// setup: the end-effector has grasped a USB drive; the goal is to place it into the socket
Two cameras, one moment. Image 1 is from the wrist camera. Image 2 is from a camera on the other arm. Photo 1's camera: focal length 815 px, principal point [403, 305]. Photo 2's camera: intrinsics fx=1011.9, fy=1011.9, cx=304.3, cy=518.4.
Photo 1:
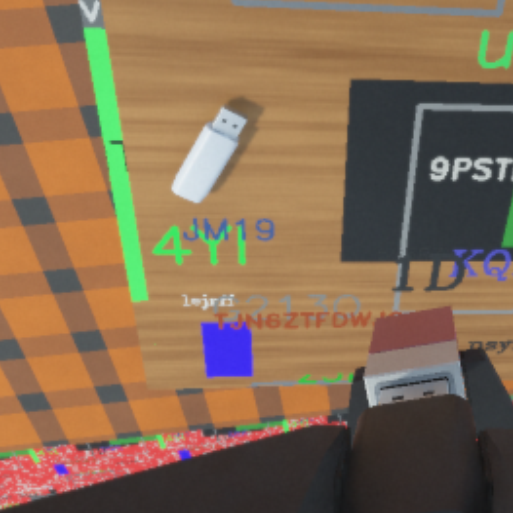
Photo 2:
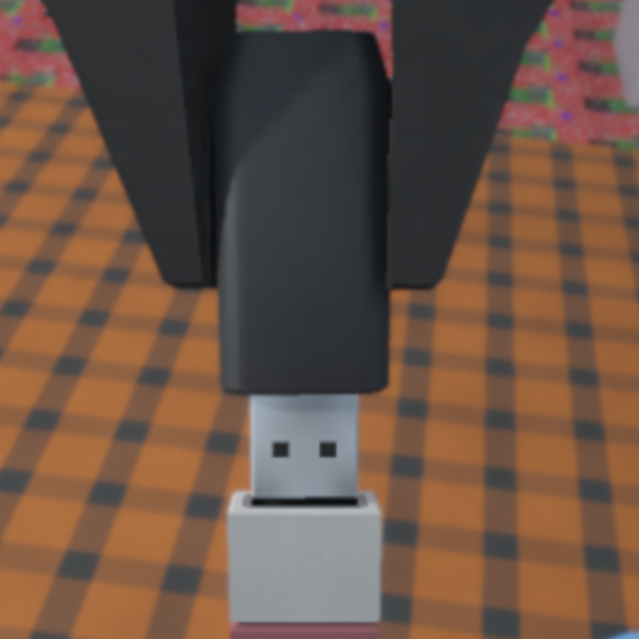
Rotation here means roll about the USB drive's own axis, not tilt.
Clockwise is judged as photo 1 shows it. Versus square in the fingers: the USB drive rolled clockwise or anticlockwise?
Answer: Anticlockwise
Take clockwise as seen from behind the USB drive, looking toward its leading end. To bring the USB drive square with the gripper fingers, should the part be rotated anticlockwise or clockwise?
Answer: Clockwise
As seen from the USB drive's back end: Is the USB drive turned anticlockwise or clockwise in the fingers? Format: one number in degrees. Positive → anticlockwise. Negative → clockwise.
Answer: 11
